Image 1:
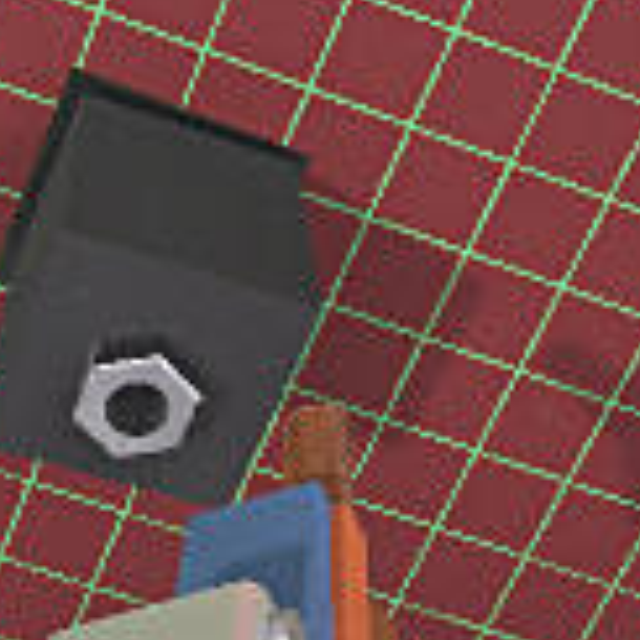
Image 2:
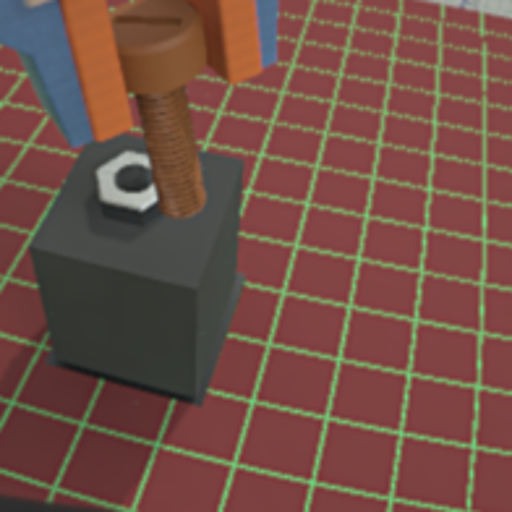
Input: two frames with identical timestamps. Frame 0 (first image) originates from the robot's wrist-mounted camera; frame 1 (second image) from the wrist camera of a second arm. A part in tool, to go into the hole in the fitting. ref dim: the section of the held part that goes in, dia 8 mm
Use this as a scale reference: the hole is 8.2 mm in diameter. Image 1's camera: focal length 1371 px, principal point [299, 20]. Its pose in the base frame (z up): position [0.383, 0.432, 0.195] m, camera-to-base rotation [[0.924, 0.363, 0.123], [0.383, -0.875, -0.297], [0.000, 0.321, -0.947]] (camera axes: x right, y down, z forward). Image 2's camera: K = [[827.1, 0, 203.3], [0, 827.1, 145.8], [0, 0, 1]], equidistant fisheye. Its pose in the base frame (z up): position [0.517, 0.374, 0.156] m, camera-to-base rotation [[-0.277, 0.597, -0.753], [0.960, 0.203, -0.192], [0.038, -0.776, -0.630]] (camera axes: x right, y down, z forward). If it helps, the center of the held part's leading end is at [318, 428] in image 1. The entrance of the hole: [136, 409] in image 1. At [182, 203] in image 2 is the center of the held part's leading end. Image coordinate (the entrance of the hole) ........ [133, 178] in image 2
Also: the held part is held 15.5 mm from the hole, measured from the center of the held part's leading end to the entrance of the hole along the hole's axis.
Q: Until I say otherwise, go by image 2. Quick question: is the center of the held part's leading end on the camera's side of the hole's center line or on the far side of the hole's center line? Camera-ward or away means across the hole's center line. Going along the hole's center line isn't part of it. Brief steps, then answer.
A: Image 2: tip at [182, 203], hole at [133, 178]
Image 1: tip at [318, 428], hole at [136, 409]
Let g be the gap along the axis, d the offset away from image 2's camera, and s the offset to the right in image 2
s ≈ 8.4 mm
In image 2 it looks -4.6 mm out along the axis: 0.69 g + 0.72 d - 0.03 s = -4.6
In image 1 it looks 20.6 mm across the axis (right is positive): -1.0 d - 0.03 s = 20.6
Solving: g = 15.5 mm, d = -20.9 mm
Answer: camera's side
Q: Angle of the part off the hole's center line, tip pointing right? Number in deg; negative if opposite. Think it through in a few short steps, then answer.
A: Tip at [182, 203]
30 mm back along its center line: [152, 50]
If it were straight, that would be at [180, 59]
The difference has a component of 27.7 px left
At about 7.07 px/mm, that's 27.7 / 7.07 = 3.9 mm
Its back end leans asin(3.9 / 30) = 7° that way, so its tip points right
Answer: 7
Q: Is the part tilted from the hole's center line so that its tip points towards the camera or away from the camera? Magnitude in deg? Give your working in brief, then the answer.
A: If it were straight, the part would be seen about 42° from end-on
It's seen about 47° from end-on
Its back end leans 47 - 42 = 5° away from the camera, so its tip points towards the camera
Answer: 5 degrees towards
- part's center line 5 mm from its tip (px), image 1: [318, 461]
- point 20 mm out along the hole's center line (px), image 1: [132, 520]
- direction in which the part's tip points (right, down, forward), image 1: [0.01, -0.47, 0.88]
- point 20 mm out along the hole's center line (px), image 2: [128, 101]
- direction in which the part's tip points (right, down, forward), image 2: [0.12, 0.77, 0.63]
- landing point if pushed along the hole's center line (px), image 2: [182, 260]
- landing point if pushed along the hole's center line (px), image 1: [305, 350]
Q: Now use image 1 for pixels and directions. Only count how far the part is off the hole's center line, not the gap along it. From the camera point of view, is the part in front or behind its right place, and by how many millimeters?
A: In front, 7.1 mm
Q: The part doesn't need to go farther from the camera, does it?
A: Yes, it does.
